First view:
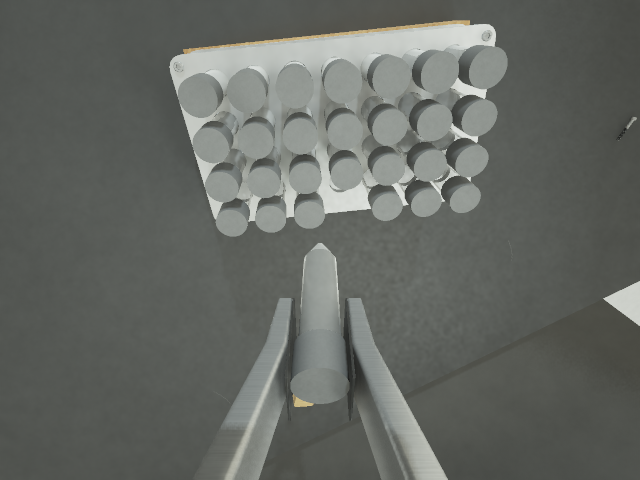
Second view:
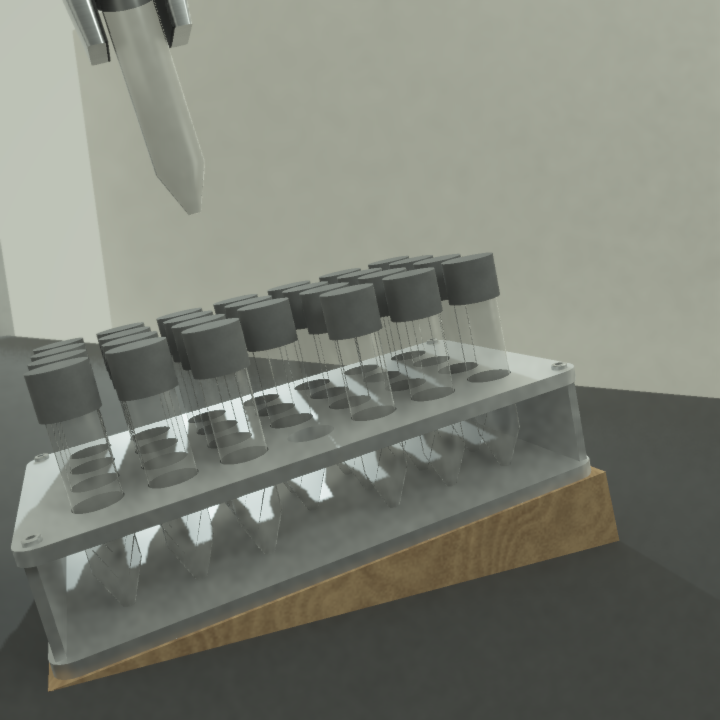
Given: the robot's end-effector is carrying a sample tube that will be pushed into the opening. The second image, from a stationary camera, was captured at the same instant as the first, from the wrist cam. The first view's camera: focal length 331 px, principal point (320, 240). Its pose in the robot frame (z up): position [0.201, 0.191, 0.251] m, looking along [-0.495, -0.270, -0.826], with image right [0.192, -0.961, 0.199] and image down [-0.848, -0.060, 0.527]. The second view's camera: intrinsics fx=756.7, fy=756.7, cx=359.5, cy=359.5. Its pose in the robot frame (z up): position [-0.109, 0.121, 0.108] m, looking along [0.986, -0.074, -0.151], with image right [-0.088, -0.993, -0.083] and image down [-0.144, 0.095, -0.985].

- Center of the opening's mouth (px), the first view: (340, 182)
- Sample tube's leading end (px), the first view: (320, 246)
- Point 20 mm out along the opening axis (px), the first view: (344, 195)
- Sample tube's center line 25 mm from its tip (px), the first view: (320, 279)
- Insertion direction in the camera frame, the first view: [-0.06, -0.55, 0.83]
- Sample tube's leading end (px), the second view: (195, 213)
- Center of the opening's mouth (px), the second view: (310, 433)
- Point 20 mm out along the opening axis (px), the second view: (296, 373)
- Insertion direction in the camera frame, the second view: [0.21, 0.96, 0.20]
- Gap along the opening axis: 74.1 mm
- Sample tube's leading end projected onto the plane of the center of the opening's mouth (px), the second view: (256, 450)
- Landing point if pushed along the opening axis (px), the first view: (313, 183)
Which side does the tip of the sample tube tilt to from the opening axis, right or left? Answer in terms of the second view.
Right
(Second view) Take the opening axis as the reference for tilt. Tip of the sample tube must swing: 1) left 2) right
1
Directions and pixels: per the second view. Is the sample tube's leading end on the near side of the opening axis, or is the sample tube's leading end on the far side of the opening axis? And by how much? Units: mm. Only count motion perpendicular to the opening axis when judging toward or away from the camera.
2.9 mm to the near side
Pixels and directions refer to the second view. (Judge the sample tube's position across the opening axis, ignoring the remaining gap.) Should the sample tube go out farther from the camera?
Yes
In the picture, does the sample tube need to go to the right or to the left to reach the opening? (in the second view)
It needs to go to the right.
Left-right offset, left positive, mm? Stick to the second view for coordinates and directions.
17.9 mm
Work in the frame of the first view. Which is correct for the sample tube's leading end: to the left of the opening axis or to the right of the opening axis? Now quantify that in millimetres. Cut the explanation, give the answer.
17.9 mm left
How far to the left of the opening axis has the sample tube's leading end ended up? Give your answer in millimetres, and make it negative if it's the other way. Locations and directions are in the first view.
17.9
